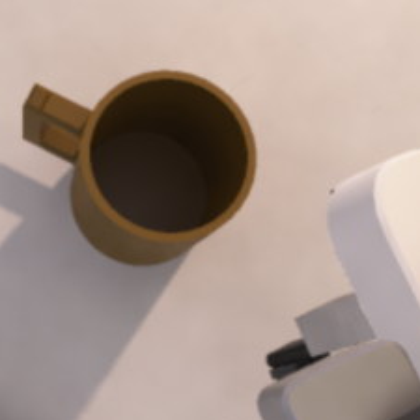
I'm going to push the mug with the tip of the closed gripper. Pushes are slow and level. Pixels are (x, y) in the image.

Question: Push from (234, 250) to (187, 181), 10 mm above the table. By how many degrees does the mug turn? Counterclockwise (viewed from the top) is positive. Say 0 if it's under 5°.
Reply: 24
